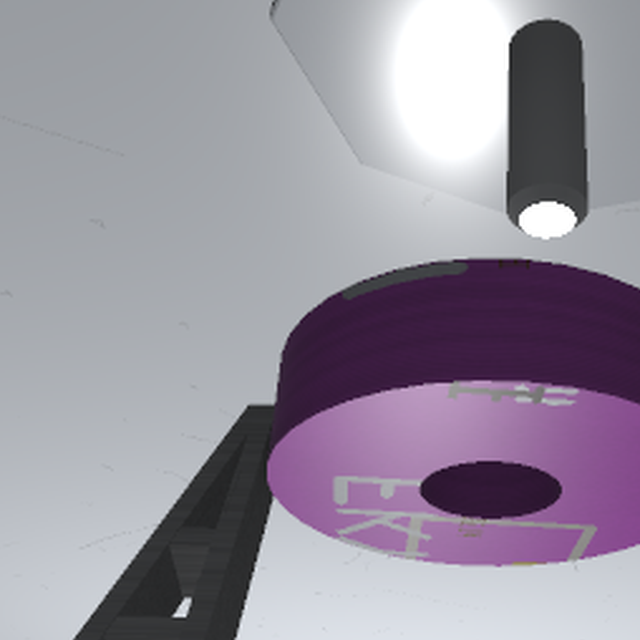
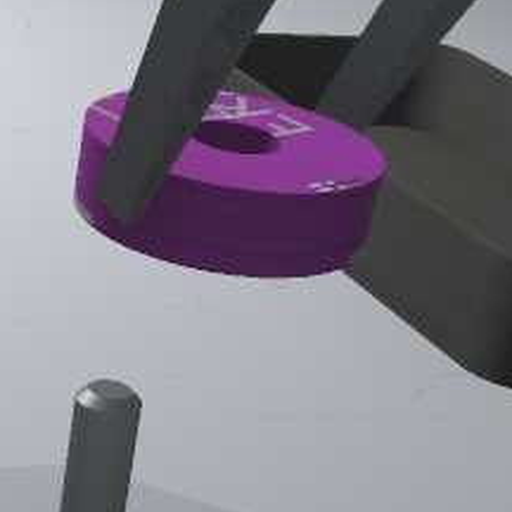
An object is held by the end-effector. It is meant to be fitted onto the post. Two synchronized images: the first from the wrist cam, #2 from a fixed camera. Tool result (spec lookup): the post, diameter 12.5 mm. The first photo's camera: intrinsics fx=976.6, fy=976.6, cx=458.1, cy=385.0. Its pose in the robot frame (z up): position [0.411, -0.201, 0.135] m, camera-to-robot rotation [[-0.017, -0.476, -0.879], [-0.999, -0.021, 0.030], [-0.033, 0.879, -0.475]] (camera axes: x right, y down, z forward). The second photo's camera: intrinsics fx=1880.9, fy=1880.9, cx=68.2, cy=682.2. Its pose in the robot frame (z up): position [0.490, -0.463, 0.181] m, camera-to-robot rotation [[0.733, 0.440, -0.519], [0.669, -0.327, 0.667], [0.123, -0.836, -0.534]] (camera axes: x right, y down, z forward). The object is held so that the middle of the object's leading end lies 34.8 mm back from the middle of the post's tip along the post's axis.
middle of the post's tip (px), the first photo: (547, 220)
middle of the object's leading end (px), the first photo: (491, 383)
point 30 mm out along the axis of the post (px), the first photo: (549, 396)
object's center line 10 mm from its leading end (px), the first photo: (490, 456)
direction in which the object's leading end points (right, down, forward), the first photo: [0.02, -0.87, 0.50]
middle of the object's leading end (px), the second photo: (219, 219)
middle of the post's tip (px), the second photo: (110, 389)
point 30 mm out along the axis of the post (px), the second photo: (133, 232)
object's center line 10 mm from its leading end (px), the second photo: (230, 163)
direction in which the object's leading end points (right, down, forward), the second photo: [-0.13, 0.82, 0.56]
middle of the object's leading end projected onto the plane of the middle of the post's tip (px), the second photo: (188, 403)
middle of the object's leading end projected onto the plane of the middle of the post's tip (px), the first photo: (495, 165)

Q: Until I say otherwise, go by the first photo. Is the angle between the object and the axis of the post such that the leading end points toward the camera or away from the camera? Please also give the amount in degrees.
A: away, 1°

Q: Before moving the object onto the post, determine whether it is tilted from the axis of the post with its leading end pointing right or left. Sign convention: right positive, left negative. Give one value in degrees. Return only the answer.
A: -1

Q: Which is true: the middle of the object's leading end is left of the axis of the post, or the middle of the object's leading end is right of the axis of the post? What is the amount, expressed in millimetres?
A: left, 7.6 mm

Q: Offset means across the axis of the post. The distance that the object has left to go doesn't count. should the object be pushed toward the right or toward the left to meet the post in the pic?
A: toward the right

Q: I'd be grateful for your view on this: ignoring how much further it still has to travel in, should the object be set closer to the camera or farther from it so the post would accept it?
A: farther

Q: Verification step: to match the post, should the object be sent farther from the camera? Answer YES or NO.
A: YES

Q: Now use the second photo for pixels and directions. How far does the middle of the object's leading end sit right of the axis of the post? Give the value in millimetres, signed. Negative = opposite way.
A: 14.6
